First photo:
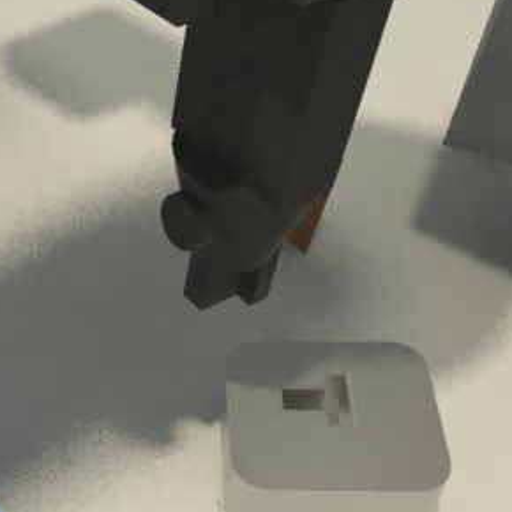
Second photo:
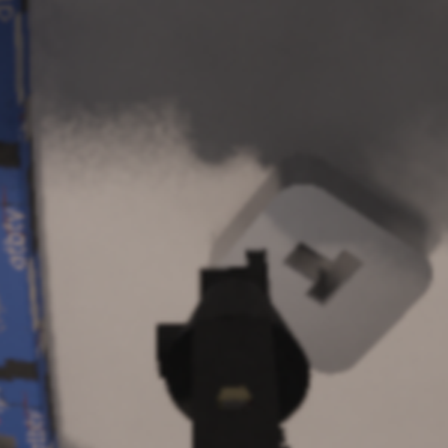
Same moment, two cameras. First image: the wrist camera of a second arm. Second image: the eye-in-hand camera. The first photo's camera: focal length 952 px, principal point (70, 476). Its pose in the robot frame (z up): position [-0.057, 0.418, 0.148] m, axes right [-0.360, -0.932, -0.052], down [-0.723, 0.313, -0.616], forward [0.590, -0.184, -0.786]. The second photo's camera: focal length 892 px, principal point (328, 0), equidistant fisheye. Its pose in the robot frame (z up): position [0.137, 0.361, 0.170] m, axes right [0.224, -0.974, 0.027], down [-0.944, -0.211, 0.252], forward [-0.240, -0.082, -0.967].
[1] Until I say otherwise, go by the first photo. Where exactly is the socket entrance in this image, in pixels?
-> (316, 397)
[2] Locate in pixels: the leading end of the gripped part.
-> (217, 291)
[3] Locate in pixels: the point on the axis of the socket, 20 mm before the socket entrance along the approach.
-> (334, 317)
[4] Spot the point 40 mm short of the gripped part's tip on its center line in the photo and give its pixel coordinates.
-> (270, 69)
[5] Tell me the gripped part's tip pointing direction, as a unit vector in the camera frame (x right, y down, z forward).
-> [-0.06, 0.61, 0.79]
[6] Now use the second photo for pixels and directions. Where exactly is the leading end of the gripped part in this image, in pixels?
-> (234, 276)
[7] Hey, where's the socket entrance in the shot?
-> (317, 268)
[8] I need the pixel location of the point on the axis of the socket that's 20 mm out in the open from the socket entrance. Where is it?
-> (319, 325)
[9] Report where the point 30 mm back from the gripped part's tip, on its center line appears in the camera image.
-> (238, 395)
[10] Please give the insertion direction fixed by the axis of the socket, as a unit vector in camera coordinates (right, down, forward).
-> [-0.03, -0.25, 0.97]
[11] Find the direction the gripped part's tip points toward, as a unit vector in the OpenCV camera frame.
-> [-0.11, -0.32, 0.94]
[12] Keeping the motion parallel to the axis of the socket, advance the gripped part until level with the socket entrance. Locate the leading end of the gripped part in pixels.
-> (242, 211)
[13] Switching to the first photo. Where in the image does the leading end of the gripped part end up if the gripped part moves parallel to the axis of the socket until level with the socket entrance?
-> (209, 389)
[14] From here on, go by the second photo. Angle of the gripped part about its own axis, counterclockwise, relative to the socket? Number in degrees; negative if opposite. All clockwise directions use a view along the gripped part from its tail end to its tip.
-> 38
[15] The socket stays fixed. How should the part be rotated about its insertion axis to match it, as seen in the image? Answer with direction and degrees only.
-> clockwise 38 degrees
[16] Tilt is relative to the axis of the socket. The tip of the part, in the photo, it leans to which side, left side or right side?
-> left
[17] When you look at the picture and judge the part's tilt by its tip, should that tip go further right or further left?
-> The tip should go further right.
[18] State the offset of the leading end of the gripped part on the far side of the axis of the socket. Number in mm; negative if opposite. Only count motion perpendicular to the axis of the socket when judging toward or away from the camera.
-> -13
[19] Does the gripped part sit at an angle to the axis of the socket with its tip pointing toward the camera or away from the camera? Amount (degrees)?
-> toward, 4 degrees
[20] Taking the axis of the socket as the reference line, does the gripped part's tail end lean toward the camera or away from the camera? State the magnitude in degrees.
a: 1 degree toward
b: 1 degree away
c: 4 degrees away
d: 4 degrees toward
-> c
